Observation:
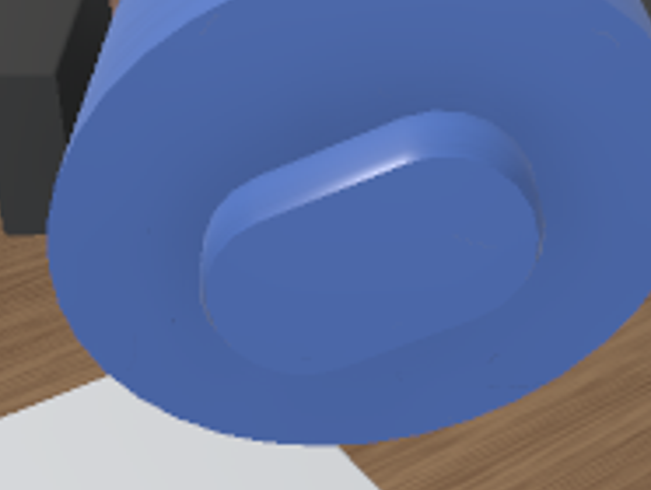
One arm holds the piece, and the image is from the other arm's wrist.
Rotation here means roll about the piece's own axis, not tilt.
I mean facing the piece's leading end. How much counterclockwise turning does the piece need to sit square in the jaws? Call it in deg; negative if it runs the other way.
-24
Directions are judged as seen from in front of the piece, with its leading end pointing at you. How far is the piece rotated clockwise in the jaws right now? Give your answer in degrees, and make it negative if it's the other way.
-24
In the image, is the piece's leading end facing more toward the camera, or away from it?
Toward
